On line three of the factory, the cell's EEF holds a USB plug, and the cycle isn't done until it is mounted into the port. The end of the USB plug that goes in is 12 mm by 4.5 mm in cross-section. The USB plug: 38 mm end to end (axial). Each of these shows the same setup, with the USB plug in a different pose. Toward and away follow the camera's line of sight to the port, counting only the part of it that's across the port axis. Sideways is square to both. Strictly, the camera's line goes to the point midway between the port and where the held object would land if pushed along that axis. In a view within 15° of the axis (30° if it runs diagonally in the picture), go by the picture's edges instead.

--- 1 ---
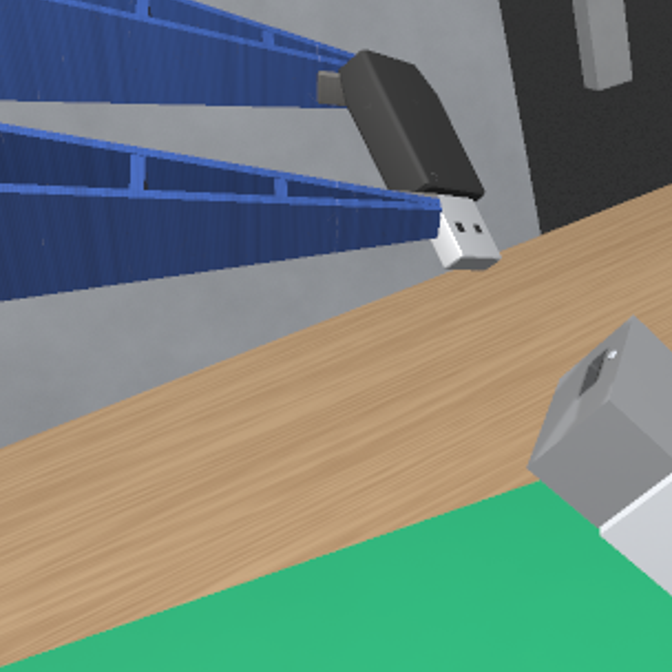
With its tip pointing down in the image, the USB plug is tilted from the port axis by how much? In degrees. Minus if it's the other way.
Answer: +21.1
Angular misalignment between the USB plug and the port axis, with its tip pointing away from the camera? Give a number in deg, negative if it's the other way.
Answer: -24.1
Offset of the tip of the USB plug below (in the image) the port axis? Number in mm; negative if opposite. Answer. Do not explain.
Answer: +0.1
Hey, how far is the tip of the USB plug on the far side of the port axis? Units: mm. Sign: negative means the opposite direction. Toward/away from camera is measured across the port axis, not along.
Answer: -0.1
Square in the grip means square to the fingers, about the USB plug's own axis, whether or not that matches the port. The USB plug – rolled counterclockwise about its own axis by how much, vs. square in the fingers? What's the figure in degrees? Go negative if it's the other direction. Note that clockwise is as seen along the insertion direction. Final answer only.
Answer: -13.6
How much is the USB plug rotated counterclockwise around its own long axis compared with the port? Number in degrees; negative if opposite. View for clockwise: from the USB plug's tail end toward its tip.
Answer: 0.0

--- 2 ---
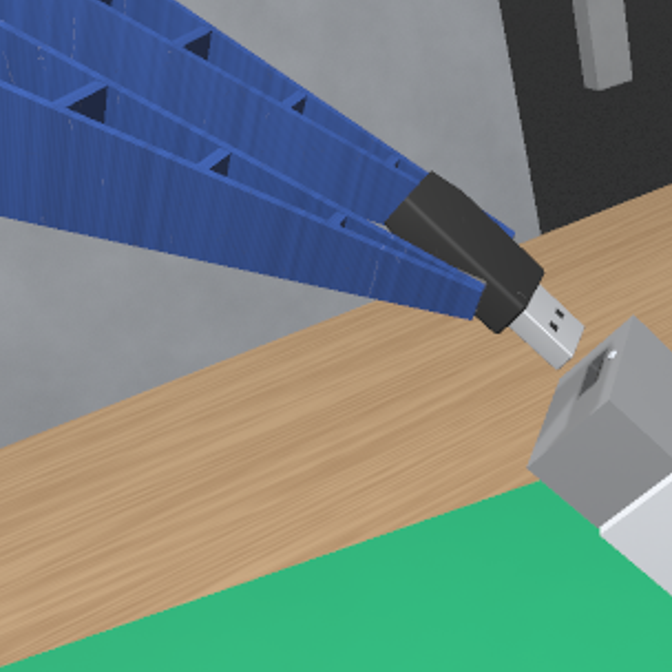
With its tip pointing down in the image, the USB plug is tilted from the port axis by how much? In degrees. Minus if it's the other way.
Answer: +0.4
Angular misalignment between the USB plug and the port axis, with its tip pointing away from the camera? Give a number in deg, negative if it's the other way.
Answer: -0.8
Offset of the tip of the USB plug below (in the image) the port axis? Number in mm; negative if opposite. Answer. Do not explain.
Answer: -0.5
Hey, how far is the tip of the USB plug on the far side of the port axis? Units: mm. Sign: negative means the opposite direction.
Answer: +1.4
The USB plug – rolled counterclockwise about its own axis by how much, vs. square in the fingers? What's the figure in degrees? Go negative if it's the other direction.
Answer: 0.0
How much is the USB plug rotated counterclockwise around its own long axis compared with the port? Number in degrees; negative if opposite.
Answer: 0.0

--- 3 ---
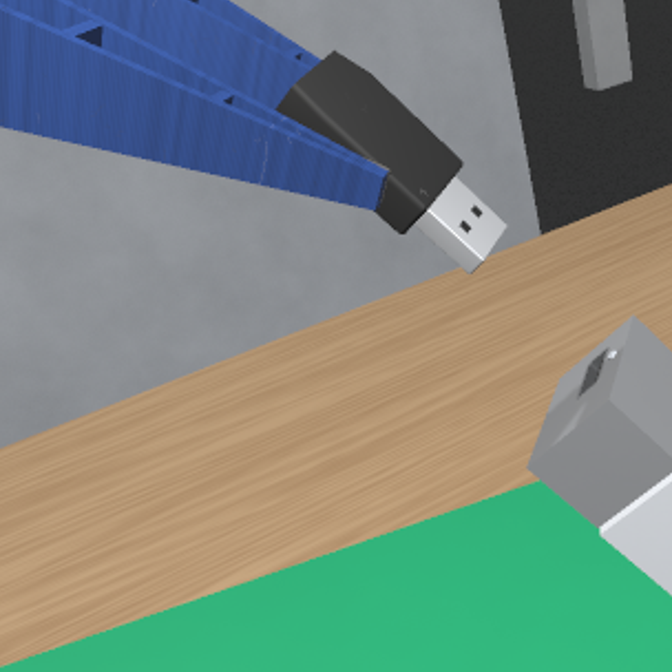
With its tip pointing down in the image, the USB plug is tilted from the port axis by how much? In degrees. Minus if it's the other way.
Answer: -0.2
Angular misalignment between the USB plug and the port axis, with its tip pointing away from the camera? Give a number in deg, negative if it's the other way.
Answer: -0.1
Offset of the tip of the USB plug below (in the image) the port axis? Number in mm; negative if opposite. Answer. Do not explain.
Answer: -3.4
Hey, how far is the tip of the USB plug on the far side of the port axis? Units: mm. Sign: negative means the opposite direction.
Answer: -1.9
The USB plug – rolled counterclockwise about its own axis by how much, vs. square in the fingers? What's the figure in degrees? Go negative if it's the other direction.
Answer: -12.9
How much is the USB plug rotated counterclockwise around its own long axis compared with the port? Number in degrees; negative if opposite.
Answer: -10.7

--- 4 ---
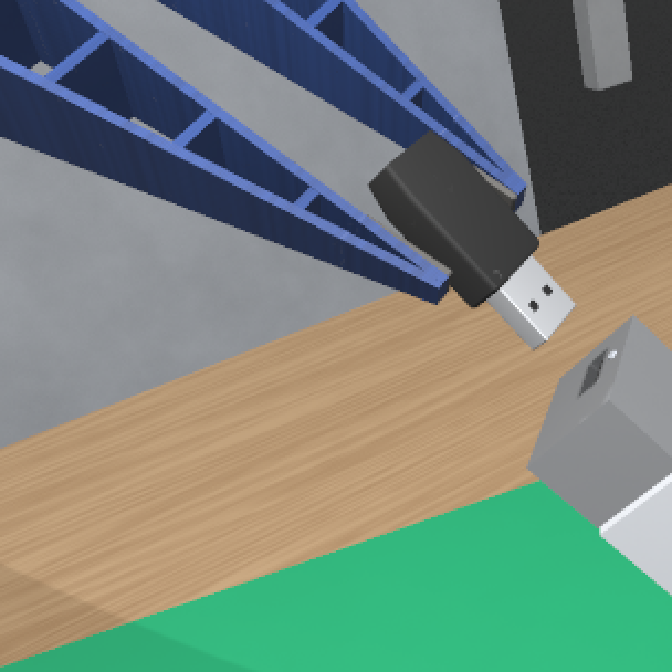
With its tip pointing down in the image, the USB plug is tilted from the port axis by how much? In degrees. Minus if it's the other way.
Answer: +4.9
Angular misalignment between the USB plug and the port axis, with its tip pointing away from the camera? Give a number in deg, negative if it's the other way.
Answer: -3.1
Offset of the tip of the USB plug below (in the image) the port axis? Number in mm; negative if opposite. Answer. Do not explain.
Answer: -1.3
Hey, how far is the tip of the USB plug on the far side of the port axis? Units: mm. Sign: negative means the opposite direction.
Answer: -0.7
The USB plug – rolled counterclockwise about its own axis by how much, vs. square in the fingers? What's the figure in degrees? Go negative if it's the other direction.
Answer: +17.0
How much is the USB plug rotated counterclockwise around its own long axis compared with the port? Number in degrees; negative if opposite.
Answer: -16.6

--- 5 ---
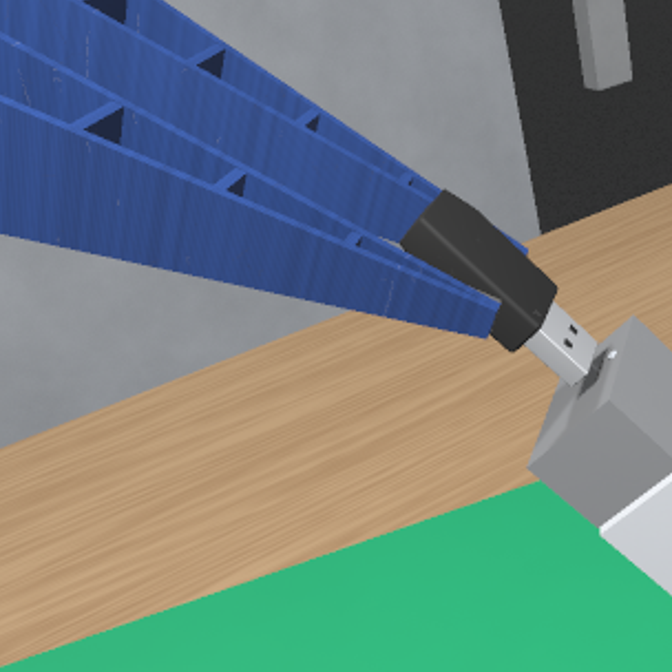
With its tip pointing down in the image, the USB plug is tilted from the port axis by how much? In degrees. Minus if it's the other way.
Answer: 0.0
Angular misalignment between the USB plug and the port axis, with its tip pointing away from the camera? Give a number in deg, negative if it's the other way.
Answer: 0.0
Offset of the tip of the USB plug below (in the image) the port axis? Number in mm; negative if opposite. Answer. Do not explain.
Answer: 0.0
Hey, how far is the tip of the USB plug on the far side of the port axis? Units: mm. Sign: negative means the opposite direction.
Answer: 0.0
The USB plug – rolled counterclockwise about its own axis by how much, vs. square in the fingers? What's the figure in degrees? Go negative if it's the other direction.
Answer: 0.0
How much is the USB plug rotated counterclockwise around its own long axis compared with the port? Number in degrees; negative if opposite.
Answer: 0.0

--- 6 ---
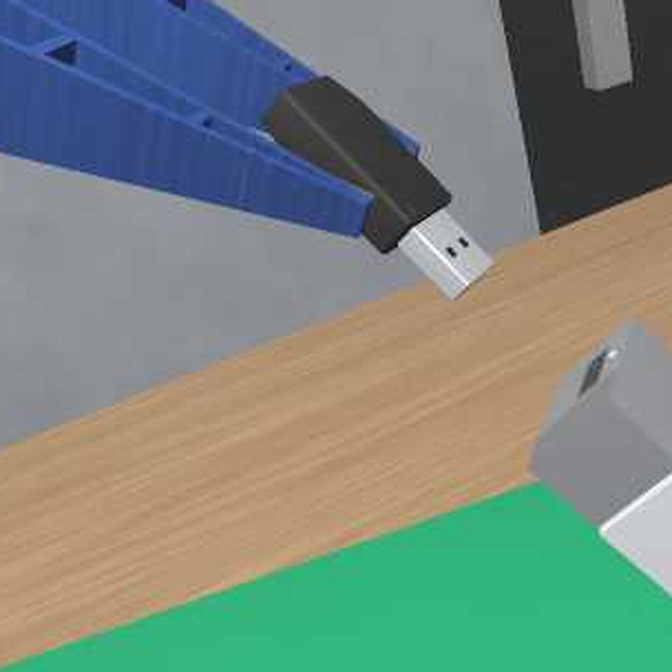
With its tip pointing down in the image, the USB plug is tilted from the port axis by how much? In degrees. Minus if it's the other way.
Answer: +3.9
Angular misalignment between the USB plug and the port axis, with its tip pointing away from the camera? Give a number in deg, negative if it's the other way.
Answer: -7.8
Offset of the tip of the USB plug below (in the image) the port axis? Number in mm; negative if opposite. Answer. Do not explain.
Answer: +2.4
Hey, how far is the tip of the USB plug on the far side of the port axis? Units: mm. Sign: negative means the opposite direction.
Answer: -12.6
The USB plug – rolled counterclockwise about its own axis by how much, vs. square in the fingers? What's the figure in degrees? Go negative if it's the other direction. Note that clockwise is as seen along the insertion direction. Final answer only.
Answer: 0.0
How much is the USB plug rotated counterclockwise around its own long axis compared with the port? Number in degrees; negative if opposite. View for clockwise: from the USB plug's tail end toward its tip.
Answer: 0.0

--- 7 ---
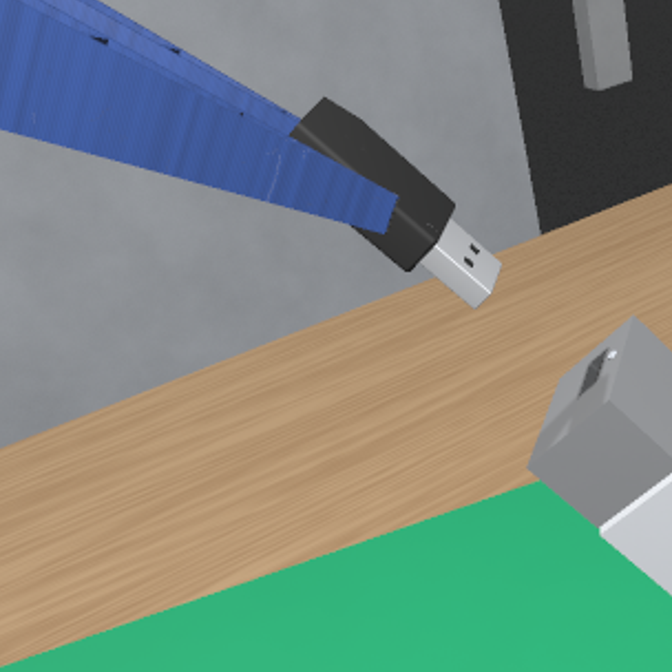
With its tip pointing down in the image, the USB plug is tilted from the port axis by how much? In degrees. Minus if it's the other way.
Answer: -1.6
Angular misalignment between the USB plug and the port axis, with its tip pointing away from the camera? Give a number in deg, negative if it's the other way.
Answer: +2.7
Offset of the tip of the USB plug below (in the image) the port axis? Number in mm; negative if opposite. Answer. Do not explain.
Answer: +1.3
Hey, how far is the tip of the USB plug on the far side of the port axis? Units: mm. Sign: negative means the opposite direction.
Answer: -3.9
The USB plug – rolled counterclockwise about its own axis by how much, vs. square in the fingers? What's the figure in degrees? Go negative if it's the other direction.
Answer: -17.3
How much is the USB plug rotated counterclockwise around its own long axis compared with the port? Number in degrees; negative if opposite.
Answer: +2.9

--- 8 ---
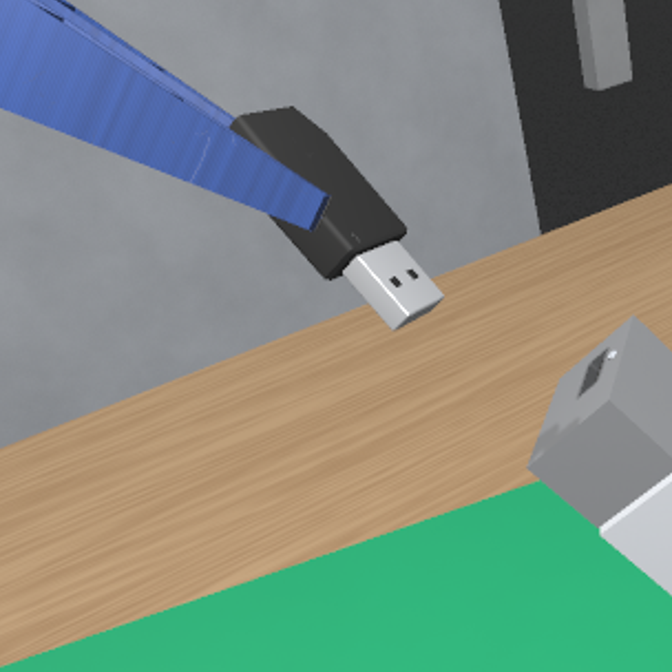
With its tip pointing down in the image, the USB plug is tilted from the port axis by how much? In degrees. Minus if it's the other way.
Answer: +7.9
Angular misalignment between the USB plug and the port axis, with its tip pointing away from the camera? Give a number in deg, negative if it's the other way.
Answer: -13.1
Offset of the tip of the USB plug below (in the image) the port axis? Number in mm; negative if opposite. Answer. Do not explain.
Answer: +12.4
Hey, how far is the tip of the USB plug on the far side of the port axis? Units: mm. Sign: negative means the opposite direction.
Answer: -10.2
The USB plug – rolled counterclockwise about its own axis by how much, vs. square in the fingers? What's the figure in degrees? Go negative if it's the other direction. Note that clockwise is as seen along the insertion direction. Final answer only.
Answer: -24.7
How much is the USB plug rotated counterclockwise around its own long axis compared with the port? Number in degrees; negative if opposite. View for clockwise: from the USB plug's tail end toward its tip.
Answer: -1.8
